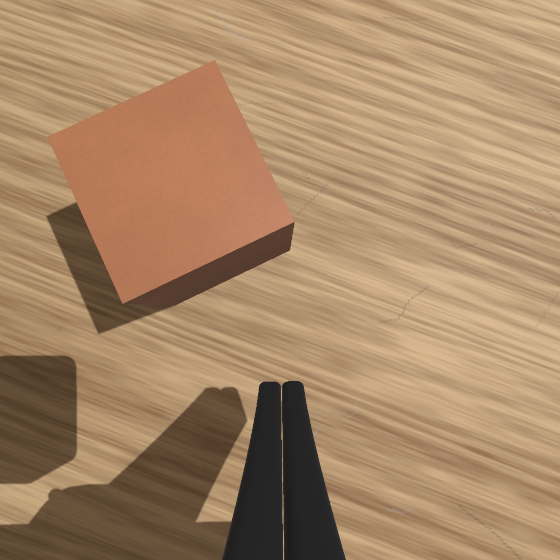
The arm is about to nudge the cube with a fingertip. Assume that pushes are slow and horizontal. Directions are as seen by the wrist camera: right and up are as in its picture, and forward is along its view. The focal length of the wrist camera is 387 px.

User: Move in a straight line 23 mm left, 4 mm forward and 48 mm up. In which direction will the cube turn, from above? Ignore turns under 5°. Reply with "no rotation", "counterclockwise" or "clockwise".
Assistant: no rotation

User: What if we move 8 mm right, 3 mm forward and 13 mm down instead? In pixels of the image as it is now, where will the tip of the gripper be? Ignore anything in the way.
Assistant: (310, 446)

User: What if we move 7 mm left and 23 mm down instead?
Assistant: (258, 484)

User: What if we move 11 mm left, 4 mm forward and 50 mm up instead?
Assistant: (243, 224)

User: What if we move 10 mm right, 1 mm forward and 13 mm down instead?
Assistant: (318, 447)

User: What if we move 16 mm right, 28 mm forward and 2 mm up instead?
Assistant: (327, 372)
